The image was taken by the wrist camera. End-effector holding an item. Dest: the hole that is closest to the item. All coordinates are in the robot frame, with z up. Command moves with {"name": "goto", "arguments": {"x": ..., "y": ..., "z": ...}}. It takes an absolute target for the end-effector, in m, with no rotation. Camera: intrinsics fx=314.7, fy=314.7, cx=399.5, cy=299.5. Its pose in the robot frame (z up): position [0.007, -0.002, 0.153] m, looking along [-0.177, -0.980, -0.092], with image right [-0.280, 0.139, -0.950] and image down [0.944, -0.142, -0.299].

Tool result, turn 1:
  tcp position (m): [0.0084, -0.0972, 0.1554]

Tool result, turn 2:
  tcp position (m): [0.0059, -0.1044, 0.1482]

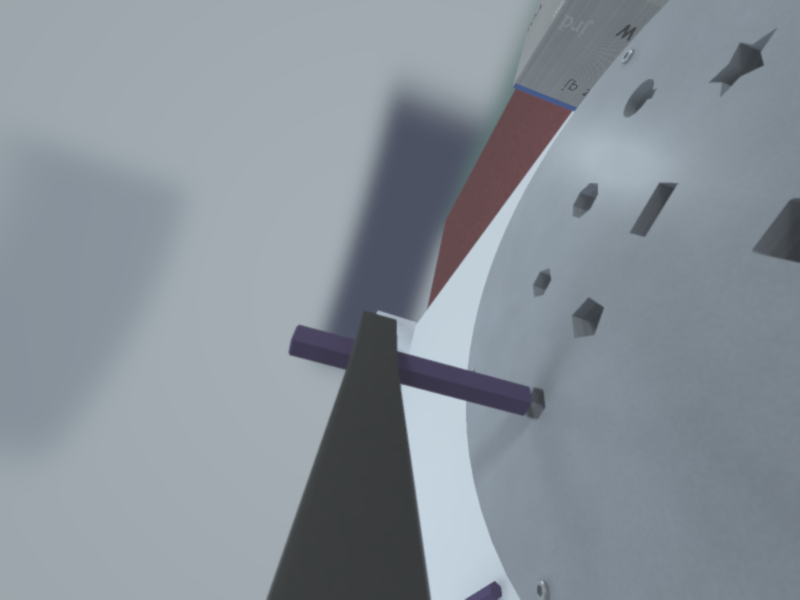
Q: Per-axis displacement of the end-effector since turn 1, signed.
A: [-0.0025, -0.0072, -0.0072]

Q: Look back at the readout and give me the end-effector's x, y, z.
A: [0.0059, -0.1044, 0.1482]

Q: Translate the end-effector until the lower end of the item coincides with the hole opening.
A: {"name": "goto", "arguments": {"x": 0.0059, "y": -0.1044, "z": 0.1445}}

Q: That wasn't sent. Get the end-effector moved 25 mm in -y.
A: {"name": "goto", "arguments": {"x": 0.0059, "y": -0.1294, "z": 0.1482}}
